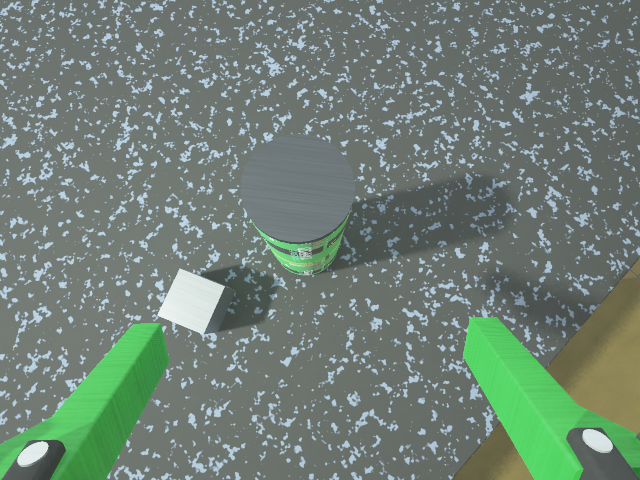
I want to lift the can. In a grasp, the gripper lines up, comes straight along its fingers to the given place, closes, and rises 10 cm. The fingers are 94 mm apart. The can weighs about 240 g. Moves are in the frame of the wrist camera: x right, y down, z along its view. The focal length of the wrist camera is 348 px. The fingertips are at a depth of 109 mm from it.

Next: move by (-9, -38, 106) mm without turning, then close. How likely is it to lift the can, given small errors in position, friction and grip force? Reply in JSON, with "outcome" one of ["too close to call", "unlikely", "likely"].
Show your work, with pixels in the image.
Open fingertips: (228, 230) and (380, 228)
Their height above the table: 77 mm
Way in: clear.
The fingers overlap it by 45 mm from their tips.
Width at the pads: 52 mm
Once gripped, the pads press on it about 5° from head-on.
Weight: about 240 g
Center of mass: (303, 223)
The pads can hold that.
Answer: {"outcome": "likely"}
